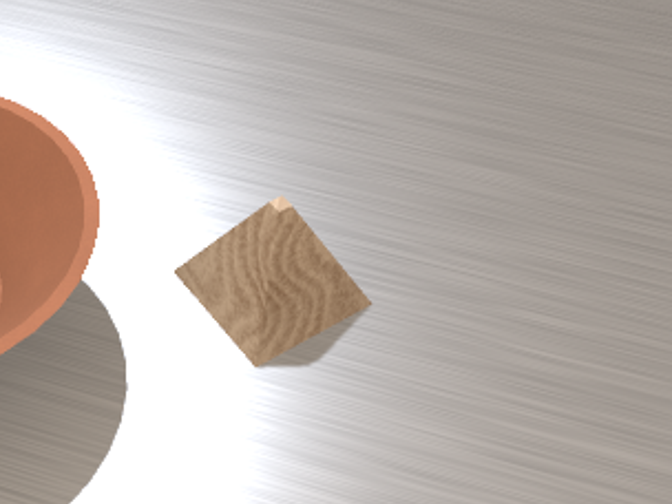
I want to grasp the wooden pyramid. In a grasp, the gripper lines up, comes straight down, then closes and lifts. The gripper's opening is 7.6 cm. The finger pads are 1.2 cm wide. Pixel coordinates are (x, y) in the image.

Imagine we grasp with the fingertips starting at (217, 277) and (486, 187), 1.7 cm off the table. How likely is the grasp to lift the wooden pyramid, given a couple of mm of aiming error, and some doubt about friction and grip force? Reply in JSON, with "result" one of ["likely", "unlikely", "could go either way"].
{"result": "could go either way"}
